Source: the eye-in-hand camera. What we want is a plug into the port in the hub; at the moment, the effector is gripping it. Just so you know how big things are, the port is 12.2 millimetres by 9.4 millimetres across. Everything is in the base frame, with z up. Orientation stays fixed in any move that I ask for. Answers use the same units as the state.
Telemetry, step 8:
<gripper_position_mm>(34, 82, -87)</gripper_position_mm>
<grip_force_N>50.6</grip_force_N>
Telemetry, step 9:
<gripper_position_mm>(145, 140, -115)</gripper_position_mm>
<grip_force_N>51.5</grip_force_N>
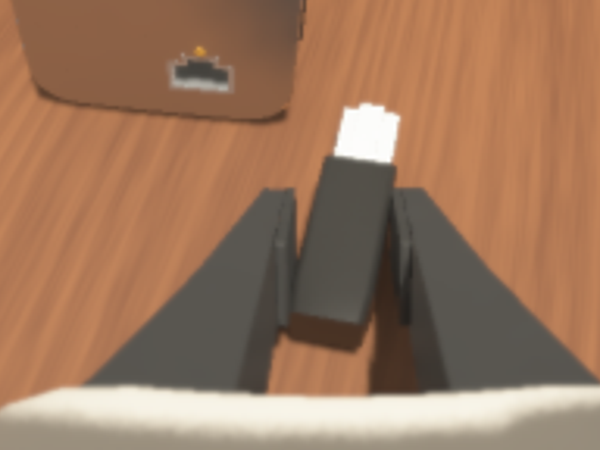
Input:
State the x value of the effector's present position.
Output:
145
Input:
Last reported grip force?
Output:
51.5 N
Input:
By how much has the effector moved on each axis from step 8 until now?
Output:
(111, 58, -28)
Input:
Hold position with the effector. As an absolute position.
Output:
(145, 140, -115)
